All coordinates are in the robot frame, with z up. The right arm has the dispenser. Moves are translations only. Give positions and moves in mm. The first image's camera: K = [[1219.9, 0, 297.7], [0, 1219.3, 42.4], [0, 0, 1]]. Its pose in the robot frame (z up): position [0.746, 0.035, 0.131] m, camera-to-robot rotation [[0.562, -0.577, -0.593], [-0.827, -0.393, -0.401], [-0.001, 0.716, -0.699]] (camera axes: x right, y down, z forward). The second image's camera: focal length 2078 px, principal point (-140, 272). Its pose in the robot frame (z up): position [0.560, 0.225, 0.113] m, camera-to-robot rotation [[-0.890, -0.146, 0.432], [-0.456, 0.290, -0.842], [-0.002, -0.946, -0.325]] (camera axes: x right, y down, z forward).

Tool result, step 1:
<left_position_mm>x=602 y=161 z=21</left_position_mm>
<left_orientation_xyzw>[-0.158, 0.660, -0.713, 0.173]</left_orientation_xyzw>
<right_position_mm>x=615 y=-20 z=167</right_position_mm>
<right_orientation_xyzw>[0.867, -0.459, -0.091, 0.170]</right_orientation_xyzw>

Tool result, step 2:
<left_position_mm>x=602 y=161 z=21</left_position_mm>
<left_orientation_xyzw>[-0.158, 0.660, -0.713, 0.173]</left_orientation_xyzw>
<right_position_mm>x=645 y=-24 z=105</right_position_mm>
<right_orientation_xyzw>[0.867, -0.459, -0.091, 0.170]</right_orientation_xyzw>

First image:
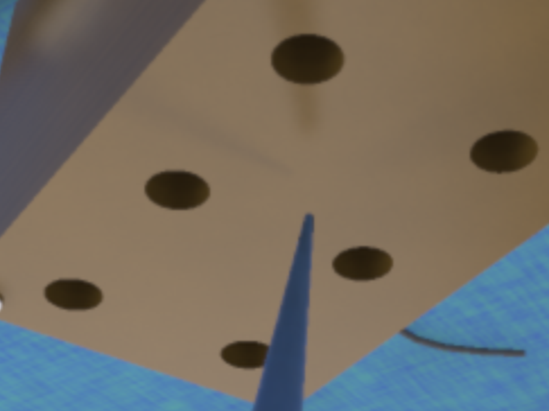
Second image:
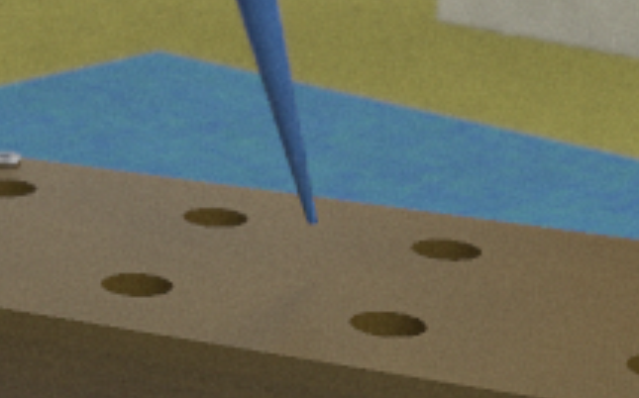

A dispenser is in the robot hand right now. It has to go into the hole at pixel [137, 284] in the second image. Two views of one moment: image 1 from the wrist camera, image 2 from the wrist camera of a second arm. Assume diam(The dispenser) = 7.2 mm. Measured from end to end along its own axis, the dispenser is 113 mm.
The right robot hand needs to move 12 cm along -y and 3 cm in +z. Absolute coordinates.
x=645 y=-144 z=135
